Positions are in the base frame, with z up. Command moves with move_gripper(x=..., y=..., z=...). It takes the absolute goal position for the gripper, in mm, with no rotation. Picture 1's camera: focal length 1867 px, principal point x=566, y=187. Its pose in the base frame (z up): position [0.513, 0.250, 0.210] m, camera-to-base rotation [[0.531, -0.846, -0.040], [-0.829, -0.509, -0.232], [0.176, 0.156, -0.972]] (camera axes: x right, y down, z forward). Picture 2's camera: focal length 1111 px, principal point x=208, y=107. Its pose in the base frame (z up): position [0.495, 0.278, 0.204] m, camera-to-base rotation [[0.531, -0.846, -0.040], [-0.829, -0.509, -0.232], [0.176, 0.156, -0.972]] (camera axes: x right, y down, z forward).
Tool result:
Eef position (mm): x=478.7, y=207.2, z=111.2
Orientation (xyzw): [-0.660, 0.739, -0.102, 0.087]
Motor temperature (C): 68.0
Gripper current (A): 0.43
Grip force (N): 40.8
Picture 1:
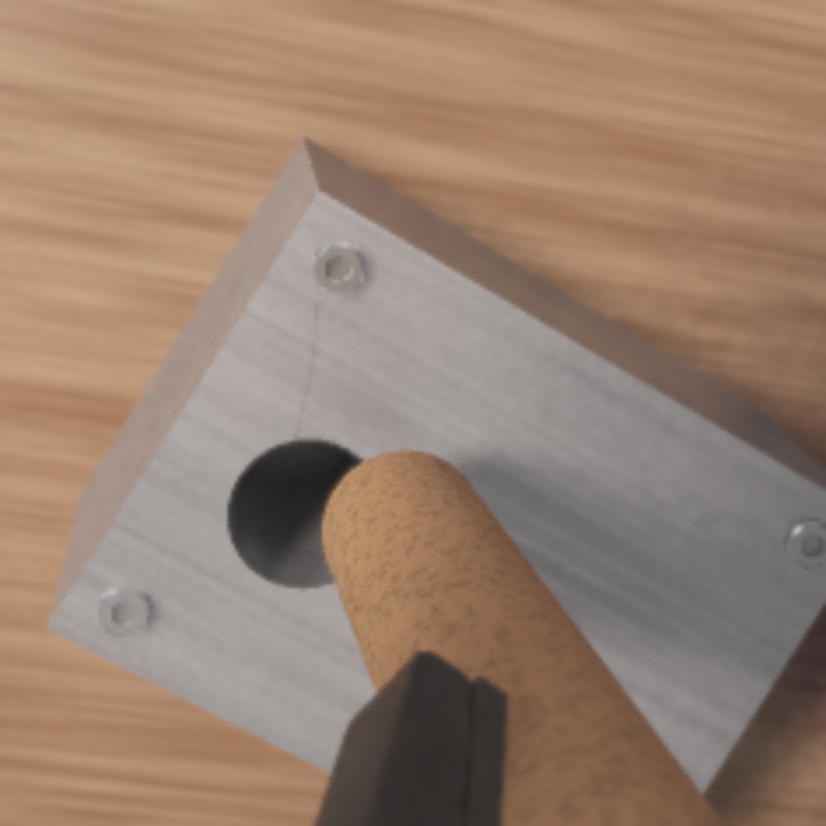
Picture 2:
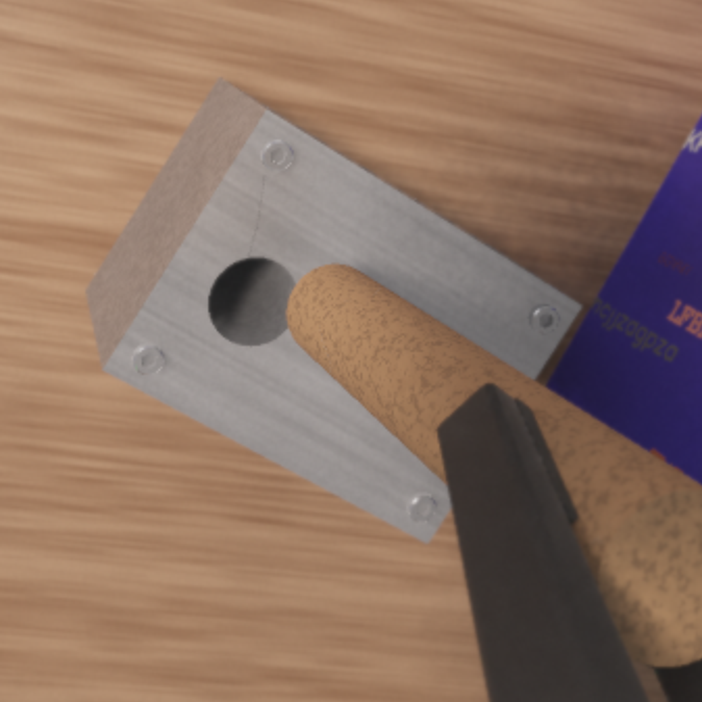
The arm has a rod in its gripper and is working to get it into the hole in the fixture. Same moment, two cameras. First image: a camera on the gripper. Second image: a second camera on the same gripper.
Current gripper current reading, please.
0.43 A
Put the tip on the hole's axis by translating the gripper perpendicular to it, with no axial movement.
move_gripper(x=470.5, y=211.4, z=111.2)
